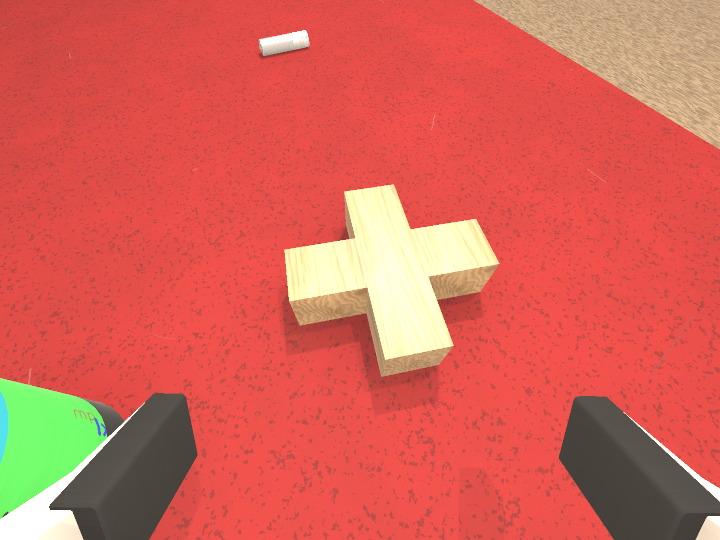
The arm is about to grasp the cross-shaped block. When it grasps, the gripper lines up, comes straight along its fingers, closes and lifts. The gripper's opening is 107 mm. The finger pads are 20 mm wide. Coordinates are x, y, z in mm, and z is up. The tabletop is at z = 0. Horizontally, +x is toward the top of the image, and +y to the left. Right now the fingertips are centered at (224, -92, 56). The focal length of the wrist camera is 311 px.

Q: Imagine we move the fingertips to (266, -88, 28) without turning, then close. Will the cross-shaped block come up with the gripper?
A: Yes

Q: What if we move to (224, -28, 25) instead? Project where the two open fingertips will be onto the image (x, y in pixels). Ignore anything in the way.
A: (63, 434) and (348, 436)
